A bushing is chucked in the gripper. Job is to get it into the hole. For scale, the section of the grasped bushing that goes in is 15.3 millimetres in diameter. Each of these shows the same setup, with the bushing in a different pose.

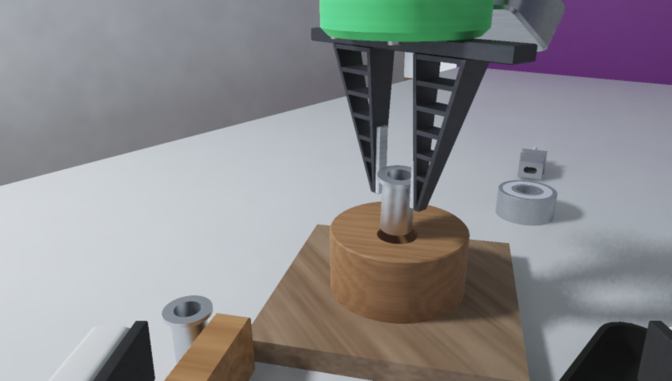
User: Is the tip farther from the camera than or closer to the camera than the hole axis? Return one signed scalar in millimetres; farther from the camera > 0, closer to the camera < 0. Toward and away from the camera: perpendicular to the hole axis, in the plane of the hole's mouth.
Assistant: 1.9
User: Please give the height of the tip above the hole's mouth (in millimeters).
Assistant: 3.0

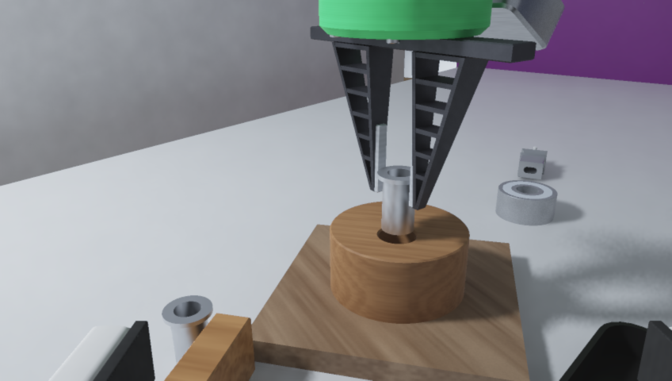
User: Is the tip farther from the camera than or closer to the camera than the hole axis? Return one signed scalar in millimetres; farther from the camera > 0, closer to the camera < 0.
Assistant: 0.0
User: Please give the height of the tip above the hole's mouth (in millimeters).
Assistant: 3.5

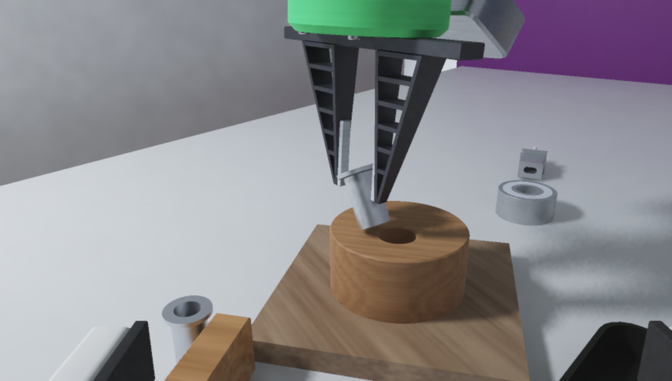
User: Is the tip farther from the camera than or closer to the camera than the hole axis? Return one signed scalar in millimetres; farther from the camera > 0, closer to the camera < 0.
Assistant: 0.3
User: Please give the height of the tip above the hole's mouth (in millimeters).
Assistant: 4.6
